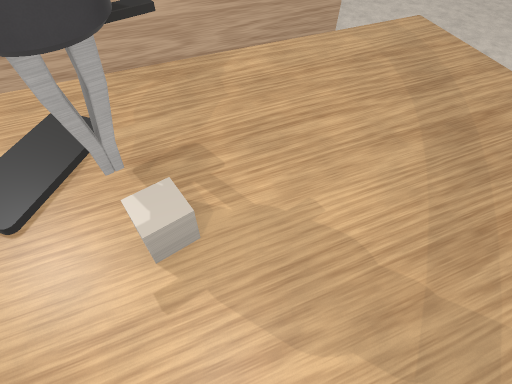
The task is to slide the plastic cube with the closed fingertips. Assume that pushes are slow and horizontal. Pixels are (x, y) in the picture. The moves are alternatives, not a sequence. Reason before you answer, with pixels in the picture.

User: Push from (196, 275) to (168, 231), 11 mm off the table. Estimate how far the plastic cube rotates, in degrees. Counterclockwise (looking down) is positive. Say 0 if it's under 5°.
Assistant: Center of mass: (162, 220)
The line of the push goes through the center of mass.
That leaves almost no lever to turn it.
Answer: 0

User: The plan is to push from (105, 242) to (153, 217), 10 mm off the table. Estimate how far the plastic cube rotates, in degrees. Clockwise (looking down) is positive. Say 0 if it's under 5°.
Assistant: Center of mass: (162, 220)
Looking along the push, its line passes 14 mm left of the center of mass.
Pushing on the left turns it clockwise.
Answer: 19
